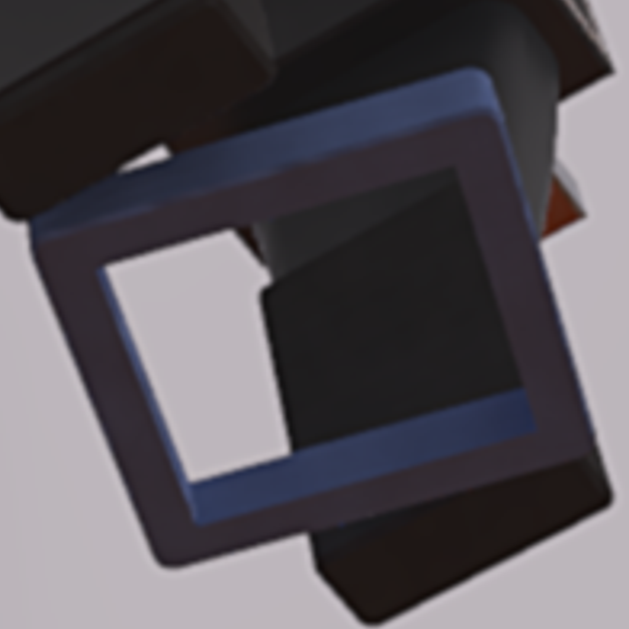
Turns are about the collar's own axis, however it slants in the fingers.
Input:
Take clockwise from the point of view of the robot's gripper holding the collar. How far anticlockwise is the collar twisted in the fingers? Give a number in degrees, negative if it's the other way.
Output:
16
